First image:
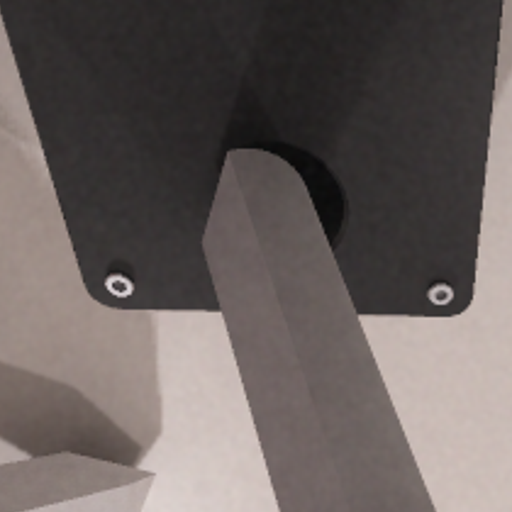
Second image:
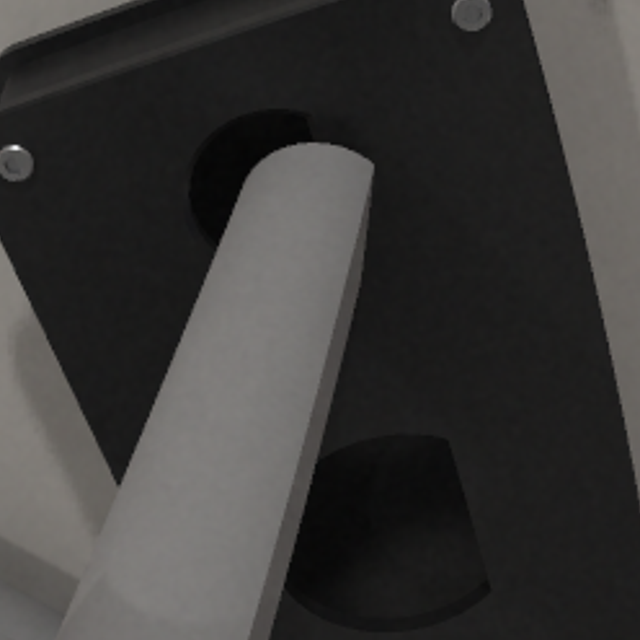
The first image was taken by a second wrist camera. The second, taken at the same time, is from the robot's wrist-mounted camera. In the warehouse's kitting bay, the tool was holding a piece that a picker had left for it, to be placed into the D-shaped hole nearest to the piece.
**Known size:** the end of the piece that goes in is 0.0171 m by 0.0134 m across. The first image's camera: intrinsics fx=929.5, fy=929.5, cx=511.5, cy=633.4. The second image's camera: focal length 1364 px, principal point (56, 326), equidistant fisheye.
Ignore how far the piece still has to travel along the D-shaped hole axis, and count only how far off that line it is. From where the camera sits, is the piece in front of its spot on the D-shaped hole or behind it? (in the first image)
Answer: in front
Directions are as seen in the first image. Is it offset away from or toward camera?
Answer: Toward
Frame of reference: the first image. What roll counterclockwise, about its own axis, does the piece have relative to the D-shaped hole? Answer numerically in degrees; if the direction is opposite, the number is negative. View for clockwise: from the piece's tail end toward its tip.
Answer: -22.6
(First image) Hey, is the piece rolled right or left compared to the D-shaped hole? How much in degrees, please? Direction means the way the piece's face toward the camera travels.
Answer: right, 22.6°
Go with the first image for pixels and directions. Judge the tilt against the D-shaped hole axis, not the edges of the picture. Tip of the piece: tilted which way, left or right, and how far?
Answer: 13.0° to the left
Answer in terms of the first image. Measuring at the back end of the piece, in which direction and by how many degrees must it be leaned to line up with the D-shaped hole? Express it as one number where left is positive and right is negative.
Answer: +13.0°
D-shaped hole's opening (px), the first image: (279, 208)
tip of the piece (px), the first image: (248, 208)
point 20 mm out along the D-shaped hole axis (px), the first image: (276, 298)
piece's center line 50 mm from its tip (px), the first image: (335, 463)
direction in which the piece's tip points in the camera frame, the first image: [-0.34, -0.81, 0.49]
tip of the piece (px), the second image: (320, 217)
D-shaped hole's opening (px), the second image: (277, 198)
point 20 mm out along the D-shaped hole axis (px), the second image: (284, 293)
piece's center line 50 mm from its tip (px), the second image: (211, 566)
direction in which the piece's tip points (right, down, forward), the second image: [0.31, -0.57, 0.76]
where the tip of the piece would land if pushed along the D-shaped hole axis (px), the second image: (318, 203)
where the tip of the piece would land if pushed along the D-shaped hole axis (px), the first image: (249, 194)
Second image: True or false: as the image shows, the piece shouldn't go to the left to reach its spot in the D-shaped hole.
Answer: False
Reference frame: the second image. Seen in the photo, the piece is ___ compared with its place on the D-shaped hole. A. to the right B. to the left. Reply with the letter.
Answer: A
